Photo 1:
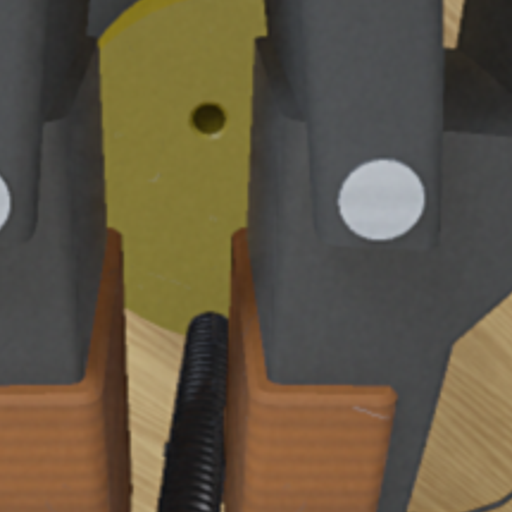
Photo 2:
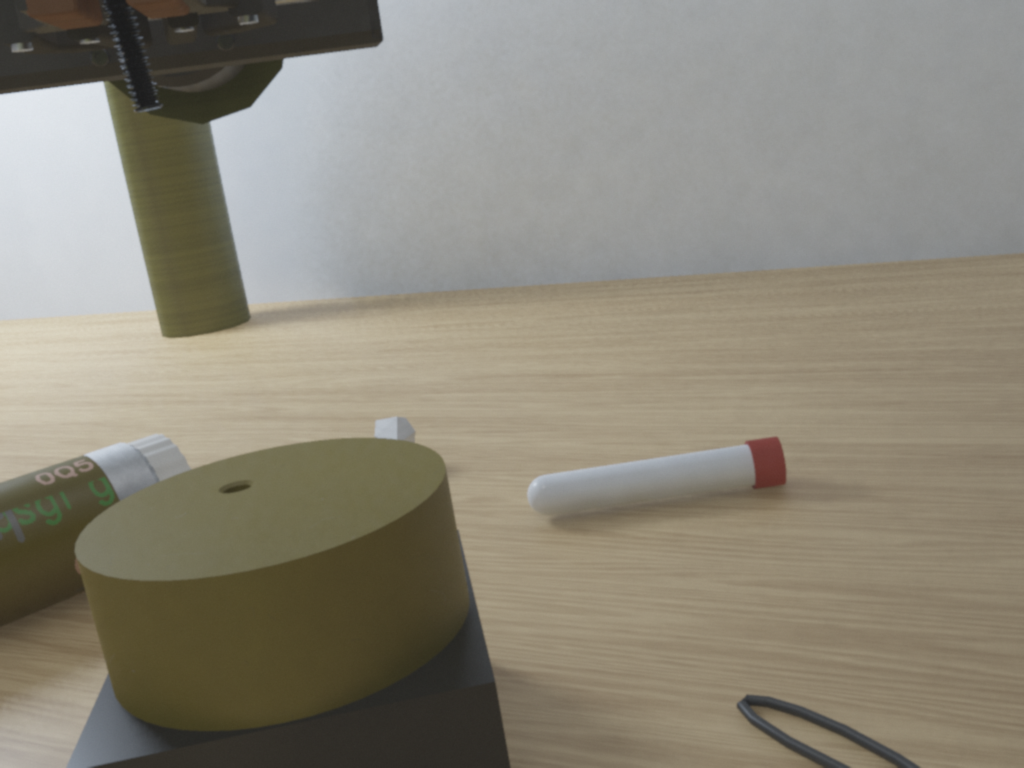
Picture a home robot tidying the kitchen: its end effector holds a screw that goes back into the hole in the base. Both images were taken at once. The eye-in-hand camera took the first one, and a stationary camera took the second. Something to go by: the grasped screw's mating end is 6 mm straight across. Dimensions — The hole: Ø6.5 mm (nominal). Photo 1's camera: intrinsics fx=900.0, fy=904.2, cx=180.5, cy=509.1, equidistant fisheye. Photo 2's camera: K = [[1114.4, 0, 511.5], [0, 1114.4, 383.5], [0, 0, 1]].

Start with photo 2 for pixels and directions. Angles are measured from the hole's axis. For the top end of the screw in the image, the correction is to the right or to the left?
right
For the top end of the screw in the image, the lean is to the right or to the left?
left
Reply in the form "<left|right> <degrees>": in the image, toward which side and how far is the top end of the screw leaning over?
left 3.7
